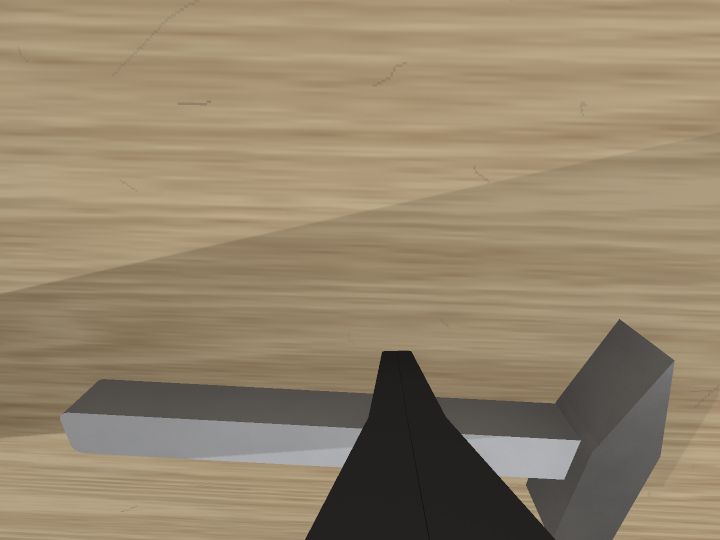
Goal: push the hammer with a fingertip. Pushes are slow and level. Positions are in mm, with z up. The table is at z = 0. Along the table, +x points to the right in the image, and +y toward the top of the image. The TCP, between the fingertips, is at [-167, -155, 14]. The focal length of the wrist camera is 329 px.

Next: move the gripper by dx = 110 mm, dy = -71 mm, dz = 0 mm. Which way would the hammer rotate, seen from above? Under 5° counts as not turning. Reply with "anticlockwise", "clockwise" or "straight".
straight
